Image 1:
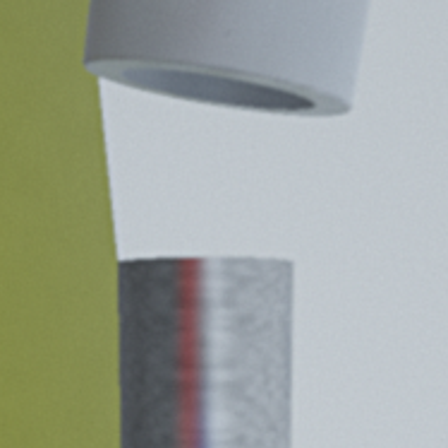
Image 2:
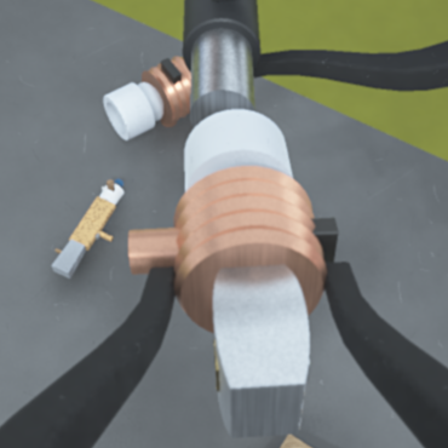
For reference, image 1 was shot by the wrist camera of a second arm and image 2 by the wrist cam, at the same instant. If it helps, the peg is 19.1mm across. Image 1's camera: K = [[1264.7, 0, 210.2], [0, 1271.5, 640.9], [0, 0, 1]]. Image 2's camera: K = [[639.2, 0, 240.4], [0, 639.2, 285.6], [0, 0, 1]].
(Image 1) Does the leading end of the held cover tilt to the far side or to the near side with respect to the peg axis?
Far side
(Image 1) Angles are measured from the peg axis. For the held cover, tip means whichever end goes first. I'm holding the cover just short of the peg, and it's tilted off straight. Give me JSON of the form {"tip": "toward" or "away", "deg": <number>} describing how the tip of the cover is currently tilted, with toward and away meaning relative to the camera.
{"tip": "away", "deg": 3}
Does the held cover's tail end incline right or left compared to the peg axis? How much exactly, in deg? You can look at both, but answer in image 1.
Right, 9°
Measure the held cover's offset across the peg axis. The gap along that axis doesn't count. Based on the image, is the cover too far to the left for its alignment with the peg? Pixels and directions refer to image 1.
No
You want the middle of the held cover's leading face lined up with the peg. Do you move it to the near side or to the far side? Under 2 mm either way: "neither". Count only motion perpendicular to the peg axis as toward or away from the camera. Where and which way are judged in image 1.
Far side
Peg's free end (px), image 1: (205, 261)
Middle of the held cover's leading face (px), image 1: (218, 90)
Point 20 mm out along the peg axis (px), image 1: (205, 60)
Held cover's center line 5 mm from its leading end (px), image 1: (225, 37)
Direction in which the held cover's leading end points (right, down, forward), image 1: [-0.15, 0.95, 0.28]
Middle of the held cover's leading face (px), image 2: (235, 153)
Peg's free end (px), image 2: (222, 116)
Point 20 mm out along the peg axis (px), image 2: (223, 166)
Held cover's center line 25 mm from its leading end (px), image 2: (242, 213)
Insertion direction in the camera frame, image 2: [-0.03, -0.83, 0.56]
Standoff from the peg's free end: 16.5 mm
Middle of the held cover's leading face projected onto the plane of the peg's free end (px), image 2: (234, 112)
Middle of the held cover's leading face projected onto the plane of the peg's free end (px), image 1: (218, 260)
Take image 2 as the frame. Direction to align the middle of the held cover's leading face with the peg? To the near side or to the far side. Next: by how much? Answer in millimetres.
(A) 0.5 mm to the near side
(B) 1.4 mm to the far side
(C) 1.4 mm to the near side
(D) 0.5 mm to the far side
B
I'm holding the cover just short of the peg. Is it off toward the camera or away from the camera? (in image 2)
It's off toward the camera.
